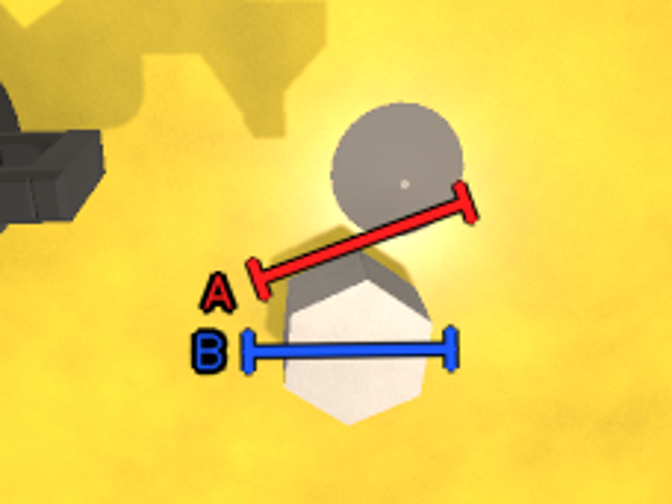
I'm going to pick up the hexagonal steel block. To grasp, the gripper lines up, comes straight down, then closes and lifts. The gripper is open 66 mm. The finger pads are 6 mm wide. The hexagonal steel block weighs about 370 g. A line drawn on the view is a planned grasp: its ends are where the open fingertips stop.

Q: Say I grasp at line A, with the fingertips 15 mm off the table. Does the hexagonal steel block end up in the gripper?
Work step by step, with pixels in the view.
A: Open fingertips: (258, 279) and (465, 202)
Way in: clear.
Between the pads: nothing. They close 4 mm to the side of it.
Answer: No
